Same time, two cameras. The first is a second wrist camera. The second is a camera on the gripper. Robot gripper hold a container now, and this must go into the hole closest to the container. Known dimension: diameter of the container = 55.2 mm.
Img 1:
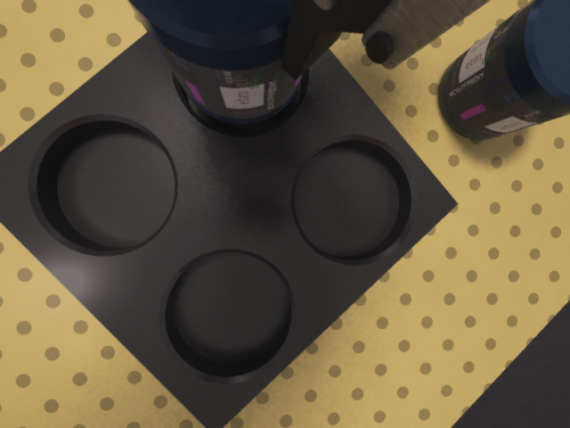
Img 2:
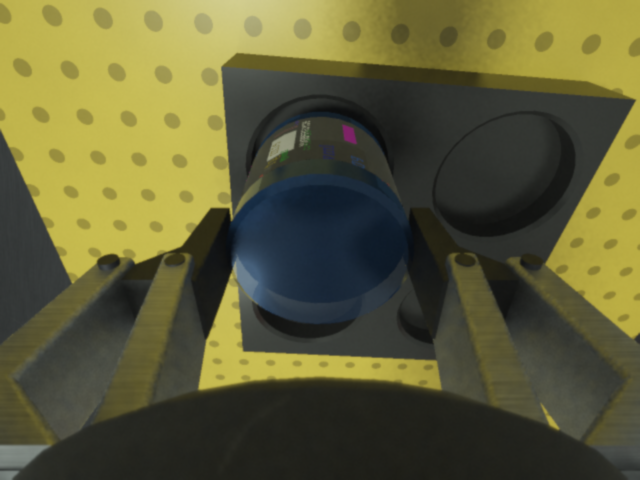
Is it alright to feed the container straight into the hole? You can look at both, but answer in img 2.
Yes. It's lined up and straight, so guide it straight in.
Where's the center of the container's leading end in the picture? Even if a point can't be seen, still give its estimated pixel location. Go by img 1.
[241, 63]
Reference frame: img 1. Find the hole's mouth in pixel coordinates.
[241, 68]
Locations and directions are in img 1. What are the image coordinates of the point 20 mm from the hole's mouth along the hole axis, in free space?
[238, 41]
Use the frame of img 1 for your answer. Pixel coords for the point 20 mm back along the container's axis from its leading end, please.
[236, 33]
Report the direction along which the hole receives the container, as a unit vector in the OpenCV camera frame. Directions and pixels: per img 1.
[-0.09, -0.01, 1.00]
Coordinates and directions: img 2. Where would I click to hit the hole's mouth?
[319, 171]
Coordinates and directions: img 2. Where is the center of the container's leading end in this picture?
[320, 177]
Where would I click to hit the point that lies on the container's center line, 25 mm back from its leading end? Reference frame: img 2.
[320, 207]
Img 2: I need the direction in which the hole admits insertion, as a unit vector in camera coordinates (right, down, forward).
[0.00, -0.58, 0.82]
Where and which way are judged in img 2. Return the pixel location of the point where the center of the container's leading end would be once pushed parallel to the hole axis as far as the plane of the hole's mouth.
[320, 172]
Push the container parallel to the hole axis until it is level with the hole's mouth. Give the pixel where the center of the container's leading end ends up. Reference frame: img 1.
[241, 69]
